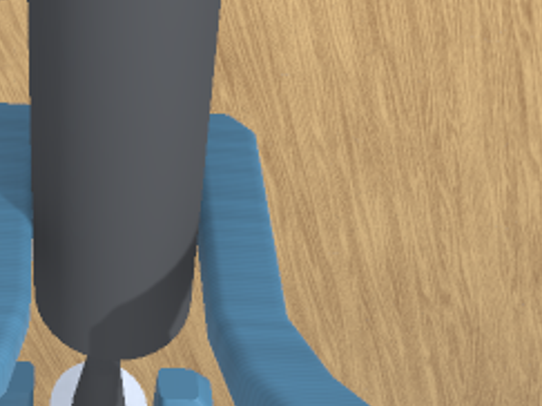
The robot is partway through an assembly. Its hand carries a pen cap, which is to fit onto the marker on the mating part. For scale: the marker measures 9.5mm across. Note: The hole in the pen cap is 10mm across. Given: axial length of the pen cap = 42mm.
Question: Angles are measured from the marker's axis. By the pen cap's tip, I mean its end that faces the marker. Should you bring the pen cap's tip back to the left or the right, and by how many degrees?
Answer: The left, 2°

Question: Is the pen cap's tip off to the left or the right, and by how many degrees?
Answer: The right, 2°

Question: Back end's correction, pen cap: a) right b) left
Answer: a
